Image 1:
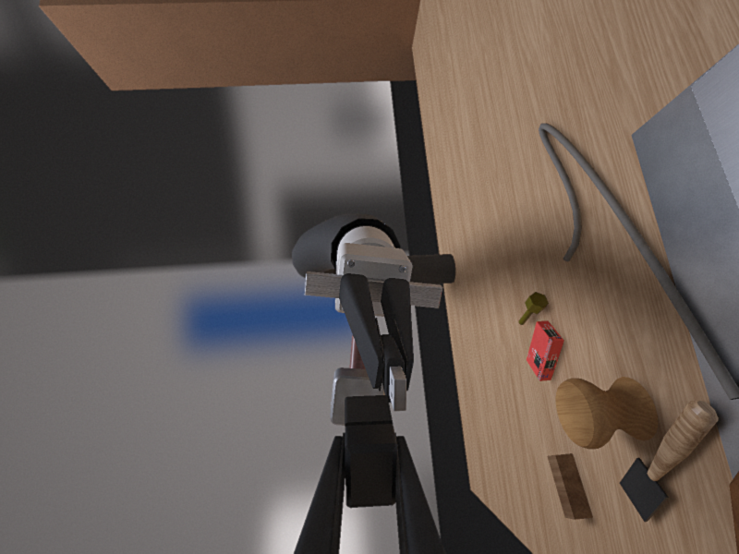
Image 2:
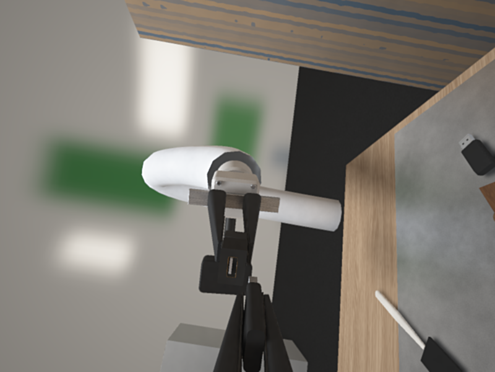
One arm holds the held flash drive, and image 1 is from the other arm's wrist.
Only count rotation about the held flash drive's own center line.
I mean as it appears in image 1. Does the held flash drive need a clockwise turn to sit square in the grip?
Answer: Yes
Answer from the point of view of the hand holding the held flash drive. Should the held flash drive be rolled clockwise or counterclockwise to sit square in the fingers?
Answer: Counterclockwise
